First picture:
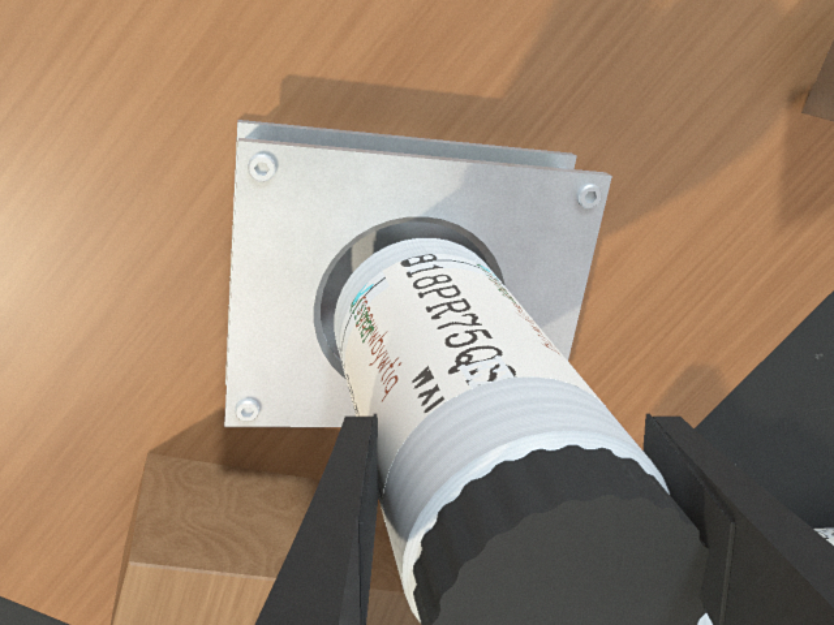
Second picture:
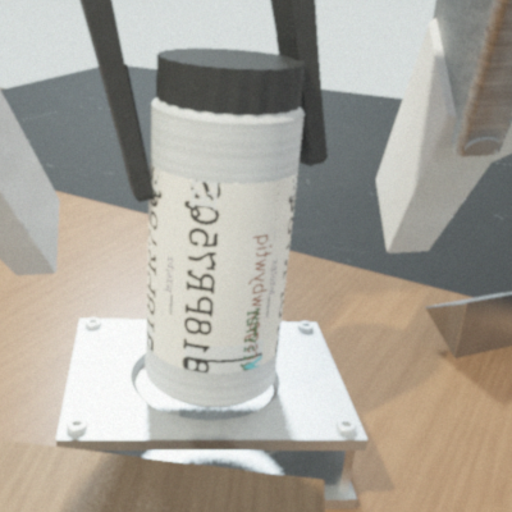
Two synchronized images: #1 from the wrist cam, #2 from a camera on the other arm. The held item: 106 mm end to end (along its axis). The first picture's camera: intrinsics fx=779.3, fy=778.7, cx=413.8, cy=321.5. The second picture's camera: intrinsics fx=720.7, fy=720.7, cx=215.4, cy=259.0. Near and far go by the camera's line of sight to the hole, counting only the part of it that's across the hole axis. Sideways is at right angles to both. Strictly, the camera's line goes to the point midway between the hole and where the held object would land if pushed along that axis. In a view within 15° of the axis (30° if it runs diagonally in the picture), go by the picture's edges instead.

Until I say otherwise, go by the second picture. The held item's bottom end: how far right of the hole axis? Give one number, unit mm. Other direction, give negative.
1.6

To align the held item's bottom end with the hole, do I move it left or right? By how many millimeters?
Left, 1.6 mm

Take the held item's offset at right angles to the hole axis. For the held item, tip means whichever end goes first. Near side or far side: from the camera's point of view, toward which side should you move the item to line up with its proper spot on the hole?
Far side

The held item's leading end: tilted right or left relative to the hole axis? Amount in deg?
0°

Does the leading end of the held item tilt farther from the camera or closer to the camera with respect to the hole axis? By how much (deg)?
0°
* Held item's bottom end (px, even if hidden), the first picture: [418, 316]
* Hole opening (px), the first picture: [412, 311]
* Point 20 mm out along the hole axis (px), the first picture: [429, 344]
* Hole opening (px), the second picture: [205, 375]
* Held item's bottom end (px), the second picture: [210, 373]
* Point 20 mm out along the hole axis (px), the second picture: [208, 324]
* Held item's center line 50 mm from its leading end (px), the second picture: [219, 238]
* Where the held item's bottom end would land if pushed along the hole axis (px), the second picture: [209, 377]
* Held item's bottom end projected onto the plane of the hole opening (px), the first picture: [417, 314]
